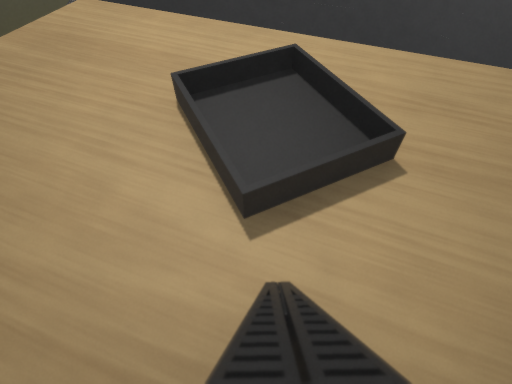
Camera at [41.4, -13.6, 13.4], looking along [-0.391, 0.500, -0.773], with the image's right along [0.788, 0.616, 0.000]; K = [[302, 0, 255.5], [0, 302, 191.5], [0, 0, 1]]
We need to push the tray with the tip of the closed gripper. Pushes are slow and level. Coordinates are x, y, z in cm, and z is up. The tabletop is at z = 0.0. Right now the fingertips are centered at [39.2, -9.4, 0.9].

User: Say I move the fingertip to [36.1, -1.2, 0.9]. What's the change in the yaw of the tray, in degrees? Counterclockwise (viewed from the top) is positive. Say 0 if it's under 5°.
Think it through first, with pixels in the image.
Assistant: The push goes from [277, 293] to [314, 155].
In the image, it goes mostly up.
The center of mass is at [274, 118].
The push's line passes right of the center of mass.
Pushing up, right of the center of mass, turns it counterclockwise.
Answer: 10
